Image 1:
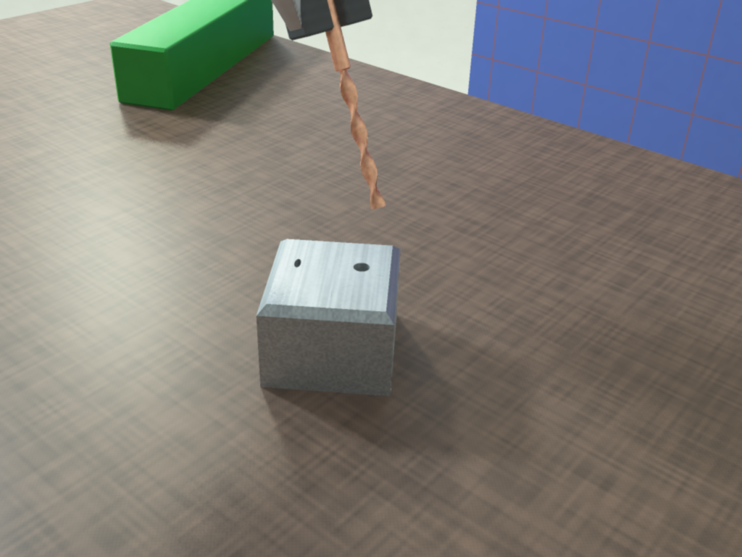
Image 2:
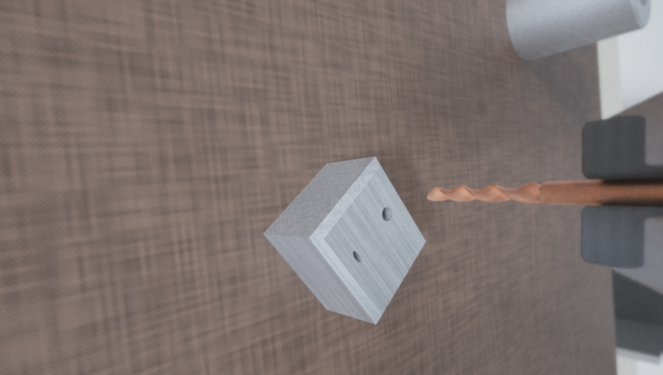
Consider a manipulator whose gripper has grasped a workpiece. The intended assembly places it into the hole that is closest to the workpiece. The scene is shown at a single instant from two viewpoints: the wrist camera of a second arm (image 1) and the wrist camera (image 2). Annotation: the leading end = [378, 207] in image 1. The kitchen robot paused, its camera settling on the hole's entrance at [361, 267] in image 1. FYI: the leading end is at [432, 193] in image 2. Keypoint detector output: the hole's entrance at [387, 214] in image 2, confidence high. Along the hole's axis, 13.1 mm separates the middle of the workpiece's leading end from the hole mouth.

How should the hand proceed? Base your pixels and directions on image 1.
Tilt the workpiece's back end 16 degrees right and 14 degrees toward the camera, pivoting on its leading end. Shift the workpiece 0.32 cm left and 0.33 cm toward the camera. Then push it straight in.
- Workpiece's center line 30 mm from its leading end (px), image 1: [342, 66]
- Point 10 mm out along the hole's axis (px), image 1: [362, 227]
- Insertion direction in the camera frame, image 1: [-0.03, 0.84, 0.54]
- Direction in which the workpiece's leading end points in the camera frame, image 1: [0.24, 0.92, 0.31]
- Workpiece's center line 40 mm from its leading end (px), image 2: [621, 192]
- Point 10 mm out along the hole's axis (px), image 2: [420, 214]
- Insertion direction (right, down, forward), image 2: [-0.65, 0.03, 0.76]
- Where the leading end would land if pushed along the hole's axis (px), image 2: [386, 195]
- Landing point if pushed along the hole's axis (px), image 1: [376, 259]
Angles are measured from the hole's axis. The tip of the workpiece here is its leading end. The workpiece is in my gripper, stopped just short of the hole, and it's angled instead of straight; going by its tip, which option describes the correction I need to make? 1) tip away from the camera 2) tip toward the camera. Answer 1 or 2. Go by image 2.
2
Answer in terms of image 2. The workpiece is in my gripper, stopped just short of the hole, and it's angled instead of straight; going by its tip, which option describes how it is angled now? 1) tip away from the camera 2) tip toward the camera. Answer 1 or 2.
1
